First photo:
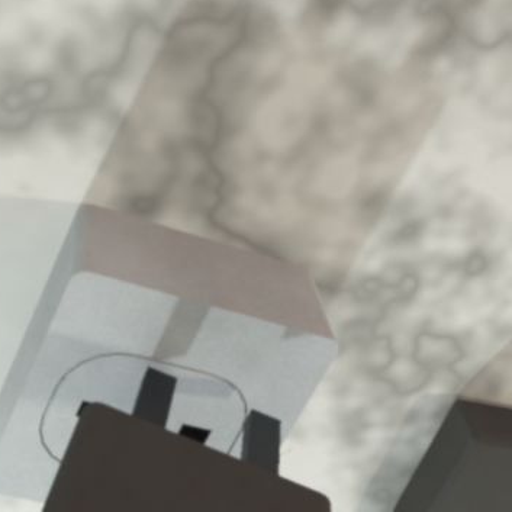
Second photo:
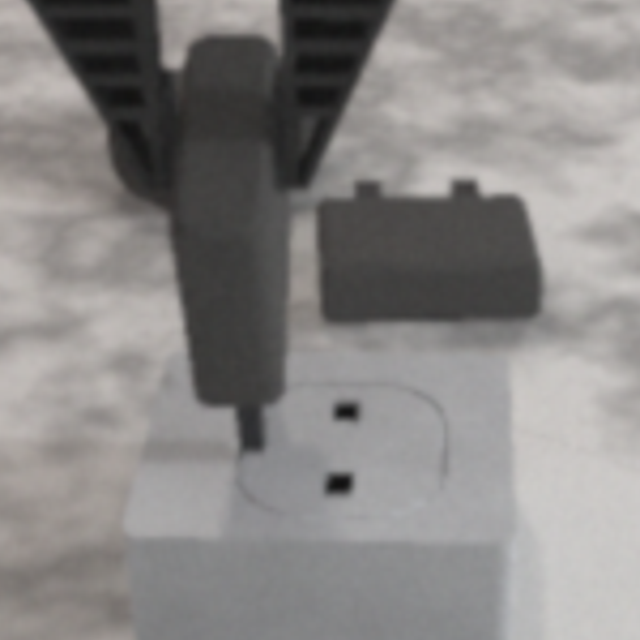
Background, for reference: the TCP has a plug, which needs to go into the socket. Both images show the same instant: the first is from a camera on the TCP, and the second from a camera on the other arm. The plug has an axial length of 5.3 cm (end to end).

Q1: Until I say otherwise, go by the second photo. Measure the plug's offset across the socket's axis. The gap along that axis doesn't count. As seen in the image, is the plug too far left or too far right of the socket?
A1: Too far left

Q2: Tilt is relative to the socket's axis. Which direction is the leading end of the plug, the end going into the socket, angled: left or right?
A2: right

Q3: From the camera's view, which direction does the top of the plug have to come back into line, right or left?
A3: Right

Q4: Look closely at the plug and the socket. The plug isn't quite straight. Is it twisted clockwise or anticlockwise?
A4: anticlockwise

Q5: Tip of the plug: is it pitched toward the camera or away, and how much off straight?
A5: Away, 15°

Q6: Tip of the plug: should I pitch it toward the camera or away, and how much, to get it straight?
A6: Toward, 15°

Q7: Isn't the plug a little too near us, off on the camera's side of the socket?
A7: No

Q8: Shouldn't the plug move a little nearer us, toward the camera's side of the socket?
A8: Yes

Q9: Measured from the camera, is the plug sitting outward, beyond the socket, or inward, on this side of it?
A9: Outward
